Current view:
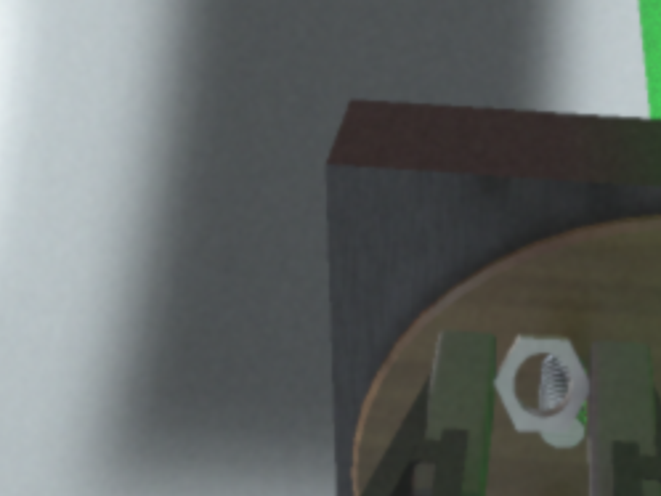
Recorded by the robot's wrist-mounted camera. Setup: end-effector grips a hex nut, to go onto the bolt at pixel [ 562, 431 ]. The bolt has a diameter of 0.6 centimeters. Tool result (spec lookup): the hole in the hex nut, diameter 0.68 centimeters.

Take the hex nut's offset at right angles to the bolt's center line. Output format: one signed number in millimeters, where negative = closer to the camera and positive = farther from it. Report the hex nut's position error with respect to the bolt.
-12.2
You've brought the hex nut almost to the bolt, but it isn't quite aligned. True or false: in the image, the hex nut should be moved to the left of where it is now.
False
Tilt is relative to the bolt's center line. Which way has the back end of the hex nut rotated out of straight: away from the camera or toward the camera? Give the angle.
Toward the camera, 37.5°
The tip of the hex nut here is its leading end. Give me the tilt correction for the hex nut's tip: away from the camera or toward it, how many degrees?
Toward the camera, 37.5°
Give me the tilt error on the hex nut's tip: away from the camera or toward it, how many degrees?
Away from the camera, 37.5°
